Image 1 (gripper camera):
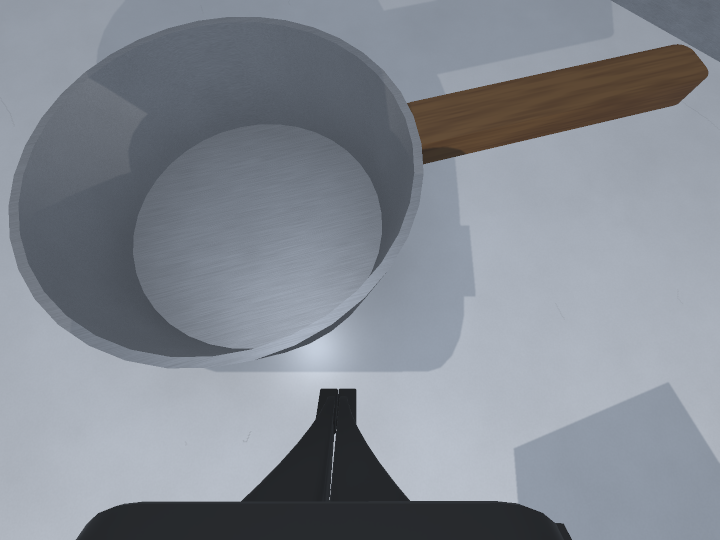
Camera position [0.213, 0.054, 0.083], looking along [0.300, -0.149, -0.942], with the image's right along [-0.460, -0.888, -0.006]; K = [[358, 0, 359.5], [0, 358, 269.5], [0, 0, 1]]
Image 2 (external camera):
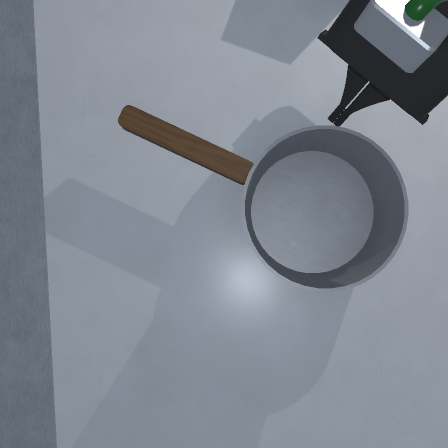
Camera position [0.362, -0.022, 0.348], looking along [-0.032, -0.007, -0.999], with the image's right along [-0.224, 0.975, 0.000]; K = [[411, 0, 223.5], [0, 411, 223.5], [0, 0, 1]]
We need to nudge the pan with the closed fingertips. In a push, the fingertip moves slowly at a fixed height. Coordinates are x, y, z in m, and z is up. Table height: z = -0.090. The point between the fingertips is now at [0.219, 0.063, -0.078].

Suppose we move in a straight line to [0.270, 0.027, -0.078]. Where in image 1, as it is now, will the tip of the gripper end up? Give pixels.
[357, 258]

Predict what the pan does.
It slides, and turns counterclockwise by about 15° (seen from above).
